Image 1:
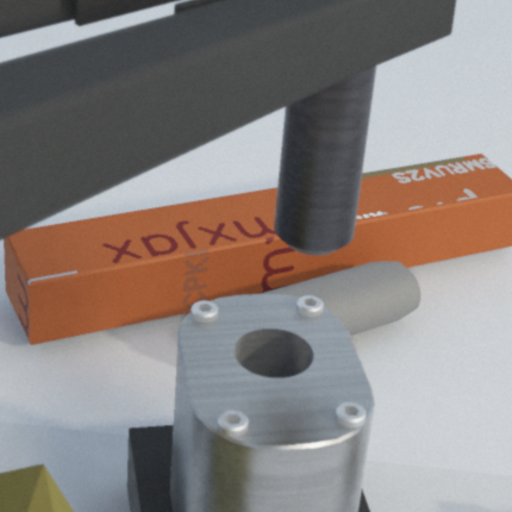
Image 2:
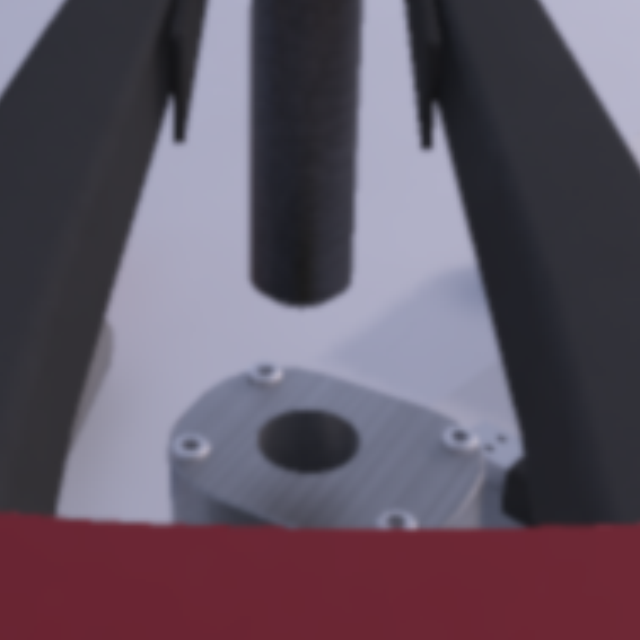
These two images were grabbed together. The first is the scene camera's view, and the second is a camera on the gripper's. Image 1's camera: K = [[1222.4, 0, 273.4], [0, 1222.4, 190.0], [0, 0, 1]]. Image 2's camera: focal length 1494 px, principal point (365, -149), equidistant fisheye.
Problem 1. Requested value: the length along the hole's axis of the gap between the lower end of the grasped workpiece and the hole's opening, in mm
18.8 mm

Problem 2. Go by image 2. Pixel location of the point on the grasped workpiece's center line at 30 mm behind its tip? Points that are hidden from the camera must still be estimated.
(305, 75)

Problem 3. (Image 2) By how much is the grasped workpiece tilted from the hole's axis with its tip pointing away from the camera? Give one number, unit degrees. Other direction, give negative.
0

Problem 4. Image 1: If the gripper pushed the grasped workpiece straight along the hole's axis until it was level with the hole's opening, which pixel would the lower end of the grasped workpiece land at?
(301, 333)

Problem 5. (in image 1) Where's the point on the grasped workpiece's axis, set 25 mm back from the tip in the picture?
(328, 101)

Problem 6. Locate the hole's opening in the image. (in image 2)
(308, 440)

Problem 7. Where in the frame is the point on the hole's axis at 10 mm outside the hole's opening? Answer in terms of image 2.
(310, 379)

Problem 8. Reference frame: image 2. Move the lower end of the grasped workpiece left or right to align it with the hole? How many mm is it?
right, 1.5 mm

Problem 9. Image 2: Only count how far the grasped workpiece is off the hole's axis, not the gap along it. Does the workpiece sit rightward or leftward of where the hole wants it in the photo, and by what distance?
Leftward, 1.5 mm

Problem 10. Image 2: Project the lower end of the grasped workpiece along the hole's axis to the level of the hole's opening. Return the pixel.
(298, 405)

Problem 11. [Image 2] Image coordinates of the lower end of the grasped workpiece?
(300, 288)

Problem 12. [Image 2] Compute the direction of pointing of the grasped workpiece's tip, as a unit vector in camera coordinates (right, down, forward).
[-0.04, 0.95, 0.30]

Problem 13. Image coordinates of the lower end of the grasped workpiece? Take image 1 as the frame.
(312, 239)

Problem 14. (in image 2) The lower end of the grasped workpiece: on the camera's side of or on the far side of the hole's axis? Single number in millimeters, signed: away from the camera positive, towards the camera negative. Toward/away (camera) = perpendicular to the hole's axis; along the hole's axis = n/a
+7.4

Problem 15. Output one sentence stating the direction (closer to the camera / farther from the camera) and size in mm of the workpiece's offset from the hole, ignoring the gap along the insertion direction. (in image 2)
The workpiece is 7.4 mm farther from the camera.

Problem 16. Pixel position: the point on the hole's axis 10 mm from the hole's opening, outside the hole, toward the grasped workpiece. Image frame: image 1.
(278, 303)

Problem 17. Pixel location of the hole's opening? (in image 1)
(273, 352)

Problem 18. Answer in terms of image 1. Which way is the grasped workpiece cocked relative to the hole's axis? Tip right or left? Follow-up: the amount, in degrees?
0°

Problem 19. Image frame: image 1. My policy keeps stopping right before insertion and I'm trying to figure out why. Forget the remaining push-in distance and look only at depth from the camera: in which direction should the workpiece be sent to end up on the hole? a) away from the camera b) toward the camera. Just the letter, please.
b

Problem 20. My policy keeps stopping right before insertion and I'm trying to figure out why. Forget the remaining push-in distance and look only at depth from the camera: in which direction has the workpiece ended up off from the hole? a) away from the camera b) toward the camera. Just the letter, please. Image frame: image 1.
a
